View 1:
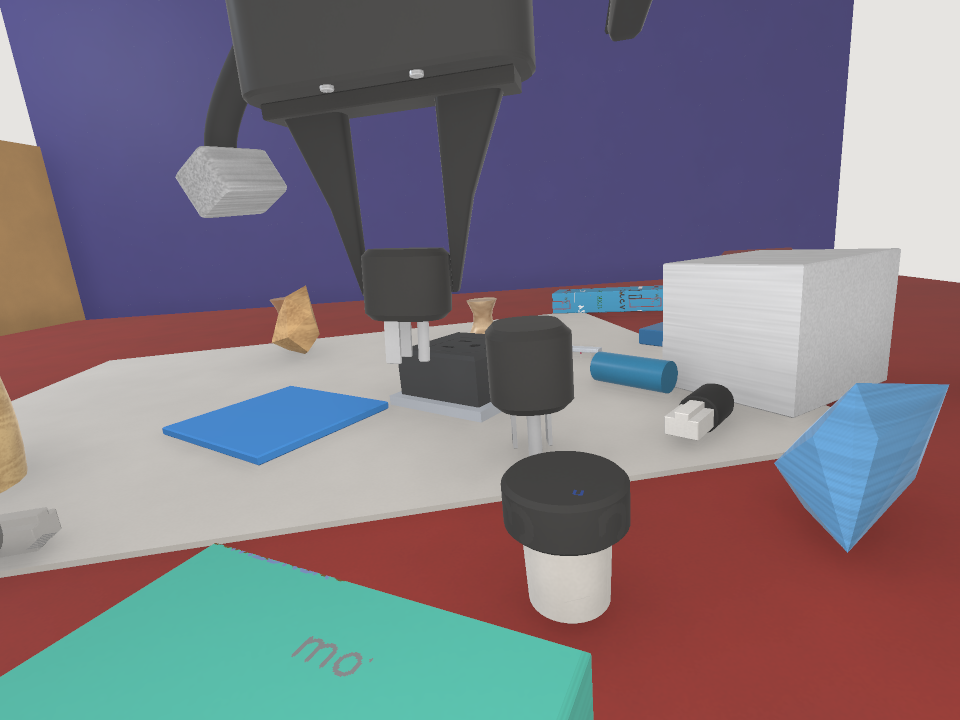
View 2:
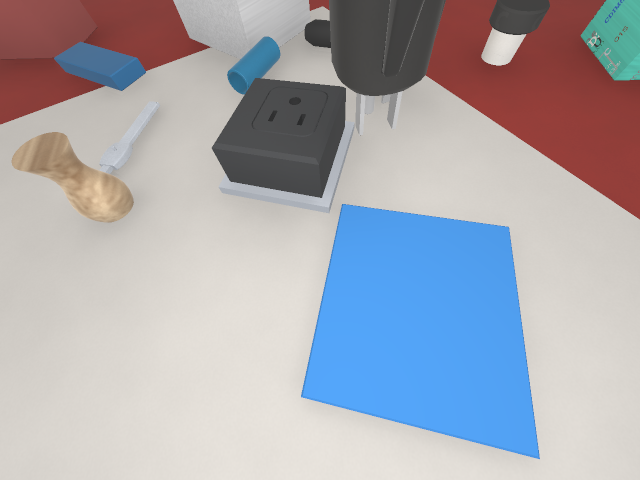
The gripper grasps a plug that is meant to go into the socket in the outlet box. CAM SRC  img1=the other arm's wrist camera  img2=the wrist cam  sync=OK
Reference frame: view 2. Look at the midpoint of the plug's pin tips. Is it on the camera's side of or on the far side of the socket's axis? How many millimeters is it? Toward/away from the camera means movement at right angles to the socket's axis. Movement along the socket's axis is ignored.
10 mm to the camera's side

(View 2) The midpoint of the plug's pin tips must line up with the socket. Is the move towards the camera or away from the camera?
Away

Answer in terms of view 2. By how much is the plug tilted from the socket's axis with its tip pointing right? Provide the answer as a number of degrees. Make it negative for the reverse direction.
1.4

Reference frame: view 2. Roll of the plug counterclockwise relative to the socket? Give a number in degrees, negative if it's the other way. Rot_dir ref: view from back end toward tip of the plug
24.7

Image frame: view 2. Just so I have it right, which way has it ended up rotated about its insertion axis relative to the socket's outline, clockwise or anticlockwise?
Anticlockwise

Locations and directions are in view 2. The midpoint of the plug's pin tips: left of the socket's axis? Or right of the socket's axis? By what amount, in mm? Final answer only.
33 mm right

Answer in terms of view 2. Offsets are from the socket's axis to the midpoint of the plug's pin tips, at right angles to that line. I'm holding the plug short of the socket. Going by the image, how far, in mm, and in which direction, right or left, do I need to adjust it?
33 mm, left

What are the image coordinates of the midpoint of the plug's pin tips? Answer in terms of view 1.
x=411, y=360

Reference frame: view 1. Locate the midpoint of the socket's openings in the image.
x=465, y=344

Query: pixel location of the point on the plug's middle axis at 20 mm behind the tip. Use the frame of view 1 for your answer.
x=408, y=313

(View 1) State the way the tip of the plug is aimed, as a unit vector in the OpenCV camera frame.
[0.02, 0.97, 0.24]

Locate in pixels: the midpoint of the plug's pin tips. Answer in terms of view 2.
x=371, y=120

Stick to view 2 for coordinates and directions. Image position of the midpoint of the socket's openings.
x=290, y=109

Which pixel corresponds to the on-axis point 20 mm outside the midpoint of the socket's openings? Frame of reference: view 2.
x=281, y=58

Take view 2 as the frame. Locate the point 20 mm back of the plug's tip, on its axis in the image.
x=376, y=65

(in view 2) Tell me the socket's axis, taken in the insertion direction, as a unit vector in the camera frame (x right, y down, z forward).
[0.06, 0.46, 0.88]

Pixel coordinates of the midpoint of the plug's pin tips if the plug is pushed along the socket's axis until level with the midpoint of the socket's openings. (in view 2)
x=371, y=121

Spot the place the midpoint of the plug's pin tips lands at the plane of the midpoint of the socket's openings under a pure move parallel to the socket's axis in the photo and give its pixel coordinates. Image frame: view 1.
x=411, y=361
